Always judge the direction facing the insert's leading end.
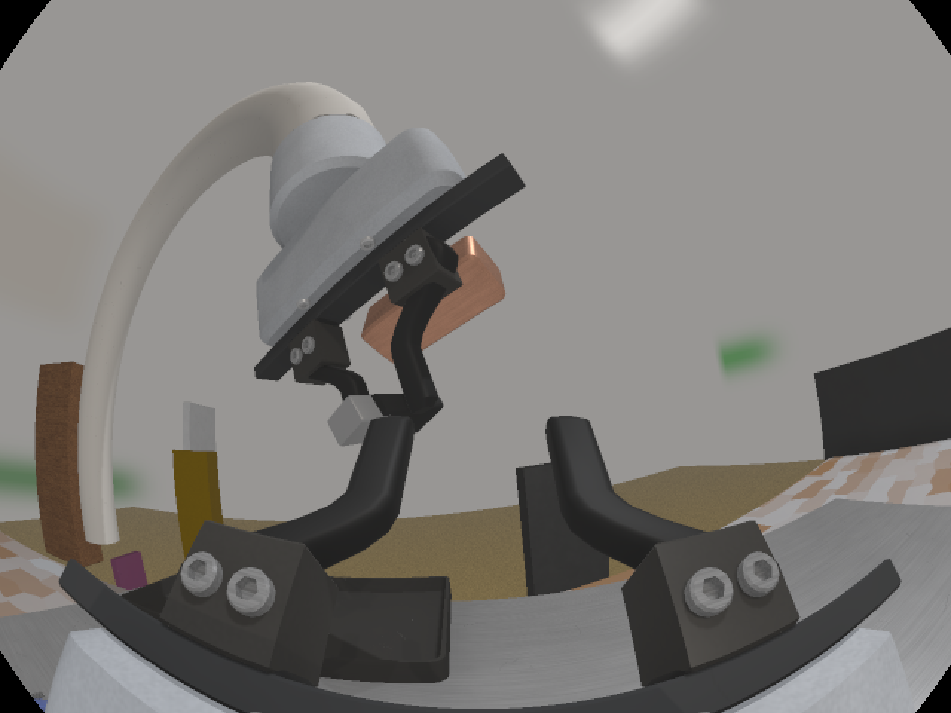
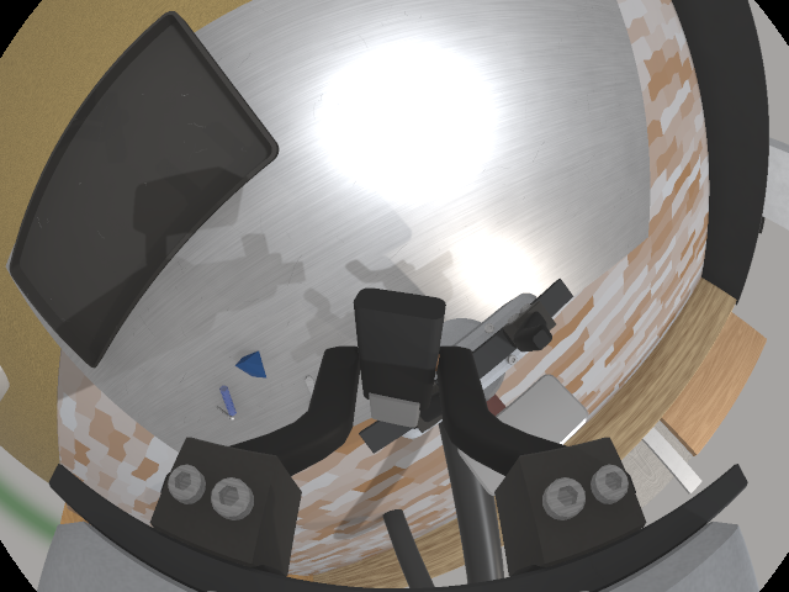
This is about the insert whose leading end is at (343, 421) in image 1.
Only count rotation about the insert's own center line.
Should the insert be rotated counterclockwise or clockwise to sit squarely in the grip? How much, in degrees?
clockwise, 14°
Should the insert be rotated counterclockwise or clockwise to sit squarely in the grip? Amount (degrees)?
clockwise, 14°
